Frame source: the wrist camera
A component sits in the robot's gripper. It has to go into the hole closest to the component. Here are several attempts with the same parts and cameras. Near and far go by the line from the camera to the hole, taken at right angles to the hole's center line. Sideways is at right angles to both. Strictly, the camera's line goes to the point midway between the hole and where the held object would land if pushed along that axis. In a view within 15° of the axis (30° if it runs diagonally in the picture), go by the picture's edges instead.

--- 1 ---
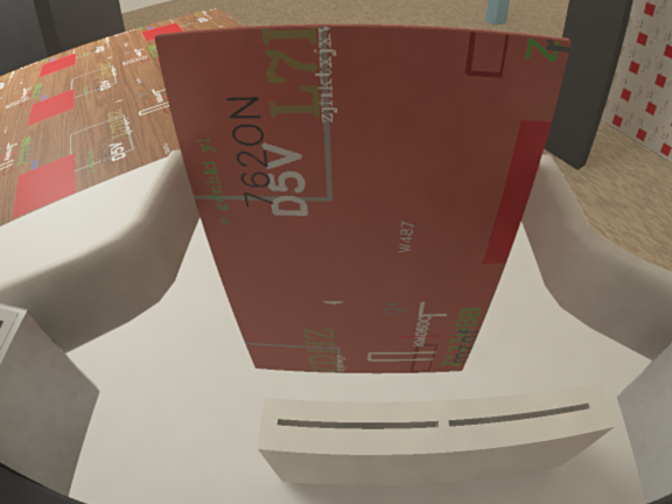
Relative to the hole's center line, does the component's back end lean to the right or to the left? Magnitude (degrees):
0°

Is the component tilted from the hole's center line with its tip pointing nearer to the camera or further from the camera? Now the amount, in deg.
0°

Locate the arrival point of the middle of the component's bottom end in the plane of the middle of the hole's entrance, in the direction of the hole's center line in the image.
(358,425)

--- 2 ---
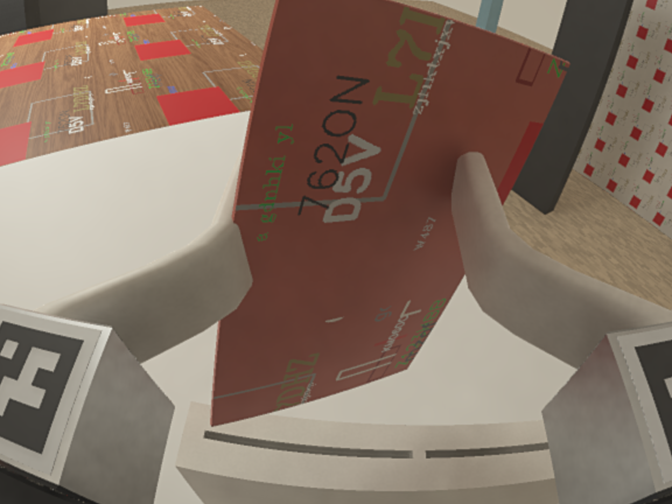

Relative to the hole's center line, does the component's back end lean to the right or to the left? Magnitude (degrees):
Right, 8°

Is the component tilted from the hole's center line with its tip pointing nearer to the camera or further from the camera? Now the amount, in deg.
Nearer, 5°

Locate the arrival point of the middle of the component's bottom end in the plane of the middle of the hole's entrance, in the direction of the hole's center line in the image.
(314,423)

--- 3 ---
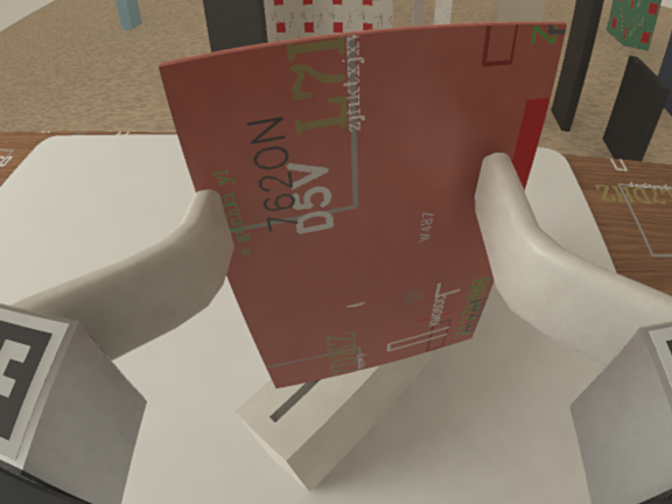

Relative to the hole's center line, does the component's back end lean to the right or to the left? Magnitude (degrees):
Left, 1°

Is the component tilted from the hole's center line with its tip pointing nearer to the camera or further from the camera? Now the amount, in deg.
0°

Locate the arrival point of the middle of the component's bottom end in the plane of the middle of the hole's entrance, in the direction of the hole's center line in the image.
(376,377)

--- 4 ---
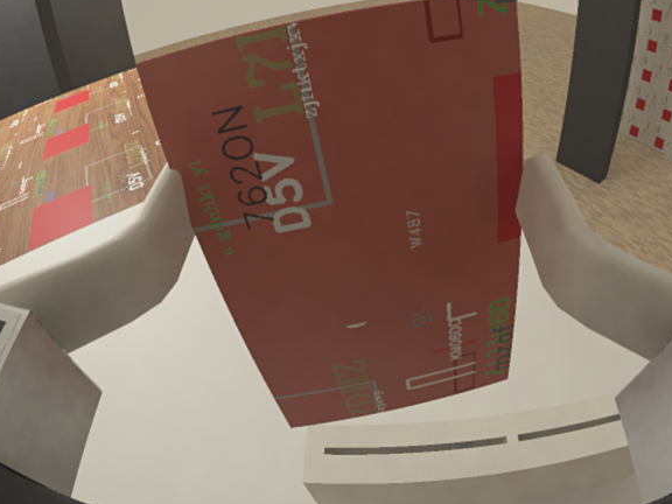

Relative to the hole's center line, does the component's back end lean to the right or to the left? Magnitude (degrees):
Left, 7°

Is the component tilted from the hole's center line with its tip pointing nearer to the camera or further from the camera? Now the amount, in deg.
Nearer, 6°

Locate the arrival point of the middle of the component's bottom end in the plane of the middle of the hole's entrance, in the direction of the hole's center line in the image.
(399,450)

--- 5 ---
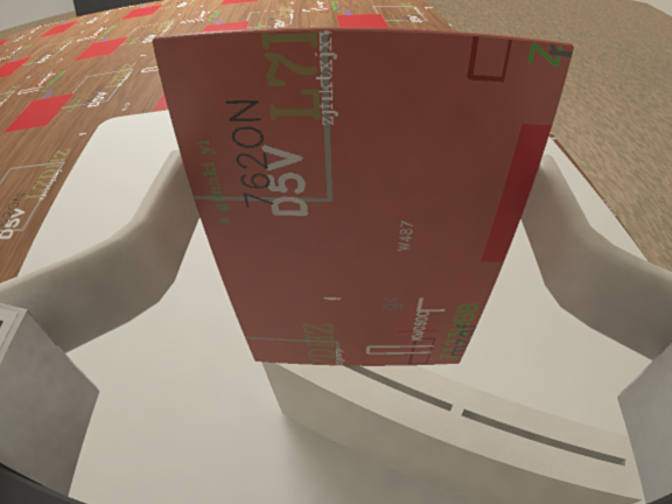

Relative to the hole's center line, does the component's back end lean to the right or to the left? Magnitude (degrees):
0°

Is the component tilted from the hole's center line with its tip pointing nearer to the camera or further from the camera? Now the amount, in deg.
Further, 2°

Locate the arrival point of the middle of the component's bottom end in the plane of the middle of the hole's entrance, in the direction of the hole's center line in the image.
(357,392)

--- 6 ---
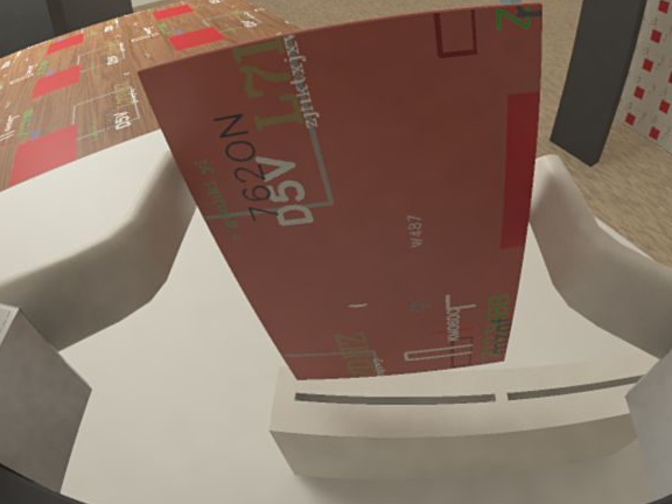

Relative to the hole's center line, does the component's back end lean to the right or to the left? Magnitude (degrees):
Left, 10°

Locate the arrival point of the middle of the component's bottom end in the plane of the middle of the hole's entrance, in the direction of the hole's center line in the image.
(396,389)

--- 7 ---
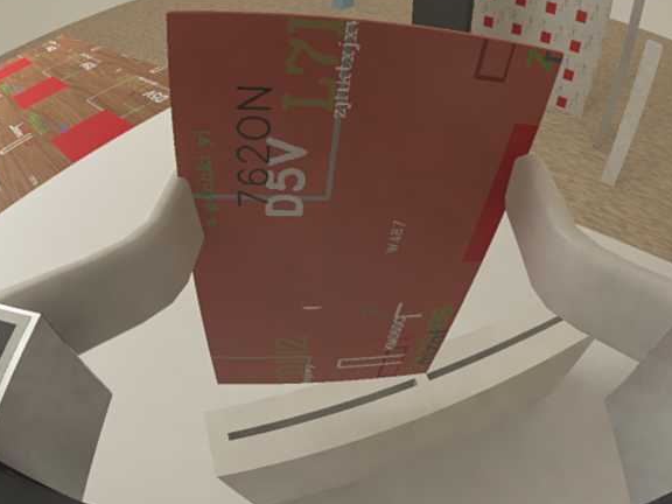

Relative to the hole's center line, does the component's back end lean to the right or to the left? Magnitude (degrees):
Right, 8°

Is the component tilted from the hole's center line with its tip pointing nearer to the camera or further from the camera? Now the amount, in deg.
Nearer, 2°

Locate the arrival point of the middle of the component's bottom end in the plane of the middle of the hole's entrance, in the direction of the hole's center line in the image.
(328,401)

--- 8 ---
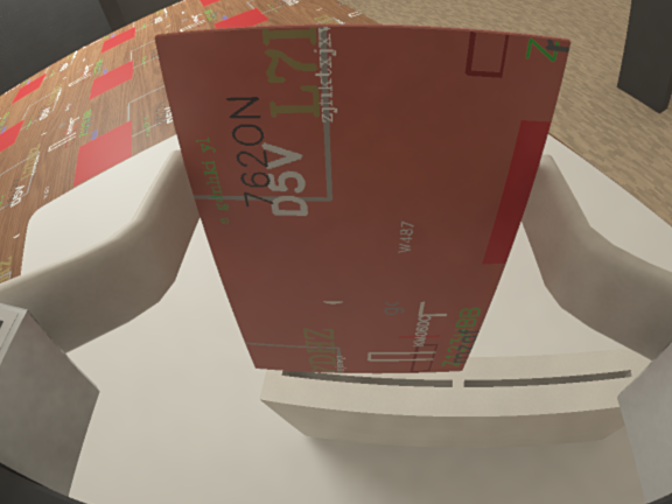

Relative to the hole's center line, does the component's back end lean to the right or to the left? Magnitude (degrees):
Right, 11°

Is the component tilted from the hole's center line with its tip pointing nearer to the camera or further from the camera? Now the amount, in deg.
Nearer, 2°

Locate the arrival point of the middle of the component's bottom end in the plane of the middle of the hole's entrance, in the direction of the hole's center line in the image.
(372,399)
